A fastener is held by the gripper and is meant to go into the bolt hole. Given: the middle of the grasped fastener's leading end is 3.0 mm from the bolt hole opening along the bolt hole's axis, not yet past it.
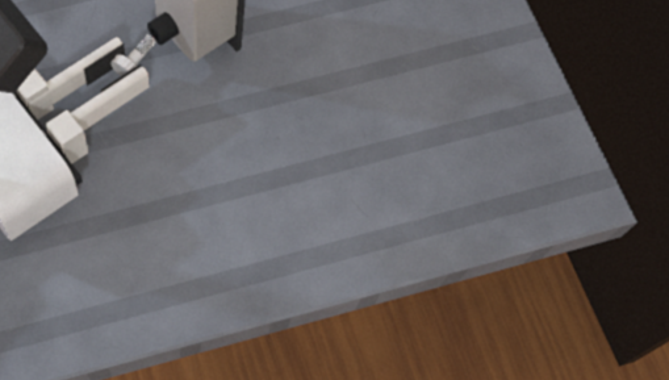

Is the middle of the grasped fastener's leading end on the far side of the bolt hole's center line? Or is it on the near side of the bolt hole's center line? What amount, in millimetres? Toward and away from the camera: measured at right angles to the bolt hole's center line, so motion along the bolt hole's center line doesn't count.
Unclear from this view: somewhere between 6 mm to the near side and 7 mm to the far side. I'd look again from closer, or from another side.

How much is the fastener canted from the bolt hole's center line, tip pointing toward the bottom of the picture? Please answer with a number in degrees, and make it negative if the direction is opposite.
-15

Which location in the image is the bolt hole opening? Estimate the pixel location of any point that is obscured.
(154, 34)

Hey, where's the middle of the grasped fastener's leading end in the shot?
(151, 38)

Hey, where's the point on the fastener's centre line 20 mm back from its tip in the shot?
(132, 60)

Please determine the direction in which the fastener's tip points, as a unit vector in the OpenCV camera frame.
[0.61, -0.75, 0.26]

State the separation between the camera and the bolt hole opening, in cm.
66.3 cm

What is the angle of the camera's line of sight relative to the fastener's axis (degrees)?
70

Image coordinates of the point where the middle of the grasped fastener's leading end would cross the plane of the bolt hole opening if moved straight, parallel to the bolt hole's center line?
(154, 36)

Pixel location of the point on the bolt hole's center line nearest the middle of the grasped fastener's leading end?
(151, 36)
